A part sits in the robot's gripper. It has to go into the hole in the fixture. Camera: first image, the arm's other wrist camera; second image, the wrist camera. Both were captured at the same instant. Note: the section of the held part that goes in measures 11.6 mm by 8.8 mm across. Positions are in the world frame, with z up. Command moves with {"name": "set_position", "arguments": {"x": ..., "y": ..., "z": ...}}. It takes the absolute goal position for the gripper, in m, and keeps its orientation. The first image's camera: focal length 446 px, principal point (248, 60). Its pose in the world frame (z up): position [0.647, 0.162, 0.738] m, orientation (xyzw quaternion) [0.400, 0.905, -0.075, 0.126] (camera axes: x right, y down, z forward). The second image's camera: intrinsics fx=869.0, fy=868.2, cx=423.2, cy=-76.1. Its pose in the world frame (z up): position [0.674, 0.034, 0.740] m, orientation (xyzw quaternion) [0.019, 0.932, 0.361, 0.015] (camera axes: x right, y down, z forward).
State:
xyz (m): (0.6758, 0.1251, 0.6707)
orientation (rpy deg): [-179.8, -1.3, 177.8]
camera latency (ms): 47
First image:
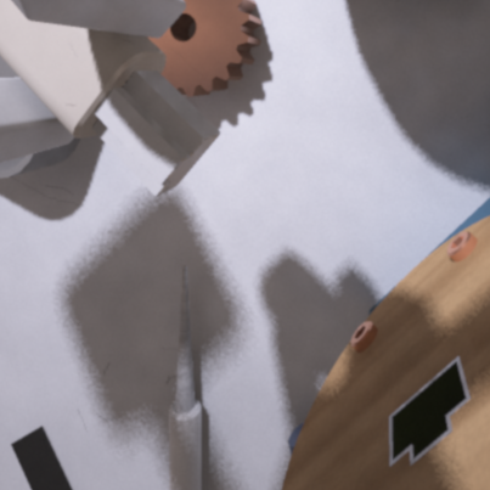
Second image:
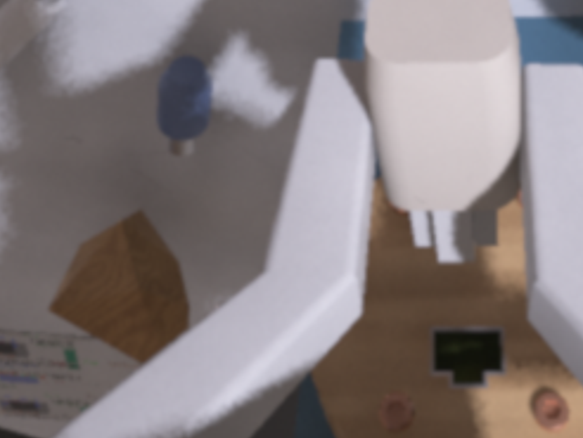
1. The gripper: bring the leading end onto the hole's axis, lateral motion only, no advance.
{"name": "set_position", "arguments": {"x": 0.6748, "y": 0.1251, "z": 0.6709}}
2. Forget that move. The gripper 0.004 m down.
{"name": "set_position", "arguments": {"x": 0.6758, "y": 0.1251, "z": 0.6667}}
